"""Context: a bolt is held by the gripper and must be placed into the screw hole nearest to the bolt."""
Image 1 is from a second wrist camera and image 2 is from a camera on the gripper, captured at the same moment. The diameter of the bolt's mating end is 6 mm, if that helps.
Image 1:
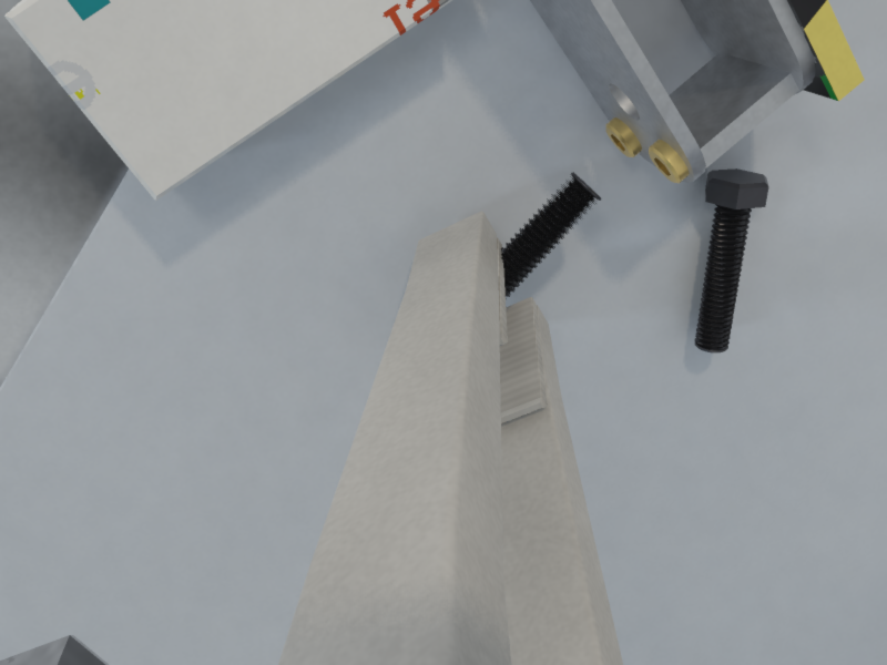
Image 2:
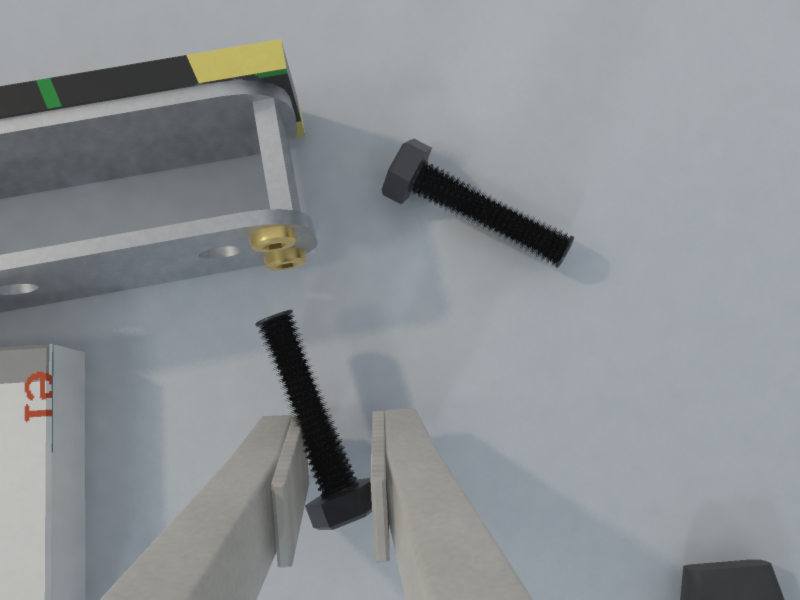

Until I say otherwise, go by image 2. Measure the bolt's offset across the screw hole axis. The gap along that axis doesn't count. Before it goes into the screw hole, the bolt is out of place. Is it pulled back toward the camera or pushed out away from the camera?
Pulled back
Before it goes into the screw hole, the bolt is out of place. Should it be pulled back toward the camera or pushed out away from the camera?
Pushed out
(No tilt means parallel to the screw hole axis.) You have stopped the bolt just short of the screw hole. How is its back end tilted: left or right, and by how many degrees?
Right, 11.5°
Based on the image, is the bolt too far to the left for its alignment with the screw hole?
No
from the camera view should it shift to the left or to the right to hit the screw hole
to the left
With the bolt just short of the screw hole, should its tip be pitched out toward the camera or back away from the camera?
Back away from the camera
